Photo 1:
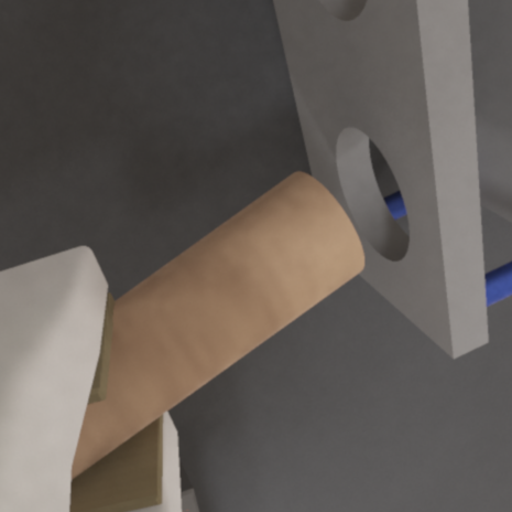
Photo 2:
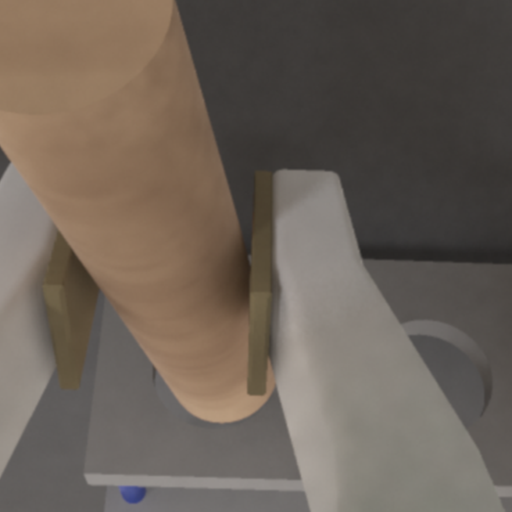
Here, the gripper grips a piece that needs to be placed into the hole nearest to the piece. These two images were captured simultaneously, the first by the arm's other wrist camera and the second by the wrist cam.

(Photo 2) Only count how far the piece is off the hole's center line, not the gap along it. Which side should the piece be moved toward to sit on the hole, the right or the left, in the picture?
left

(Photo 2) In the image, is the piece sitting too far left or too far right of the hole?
Right

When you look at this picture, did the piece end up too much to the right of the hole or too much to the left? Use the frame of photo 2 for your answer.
right

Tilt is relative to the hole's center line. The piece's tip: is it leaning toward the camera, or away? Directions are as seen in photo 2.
away

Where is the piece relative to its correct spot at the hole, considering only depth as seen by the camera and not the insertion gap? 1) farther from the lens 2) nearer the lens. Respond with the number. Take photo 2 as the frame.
2

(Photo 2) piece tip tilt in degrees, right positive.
8
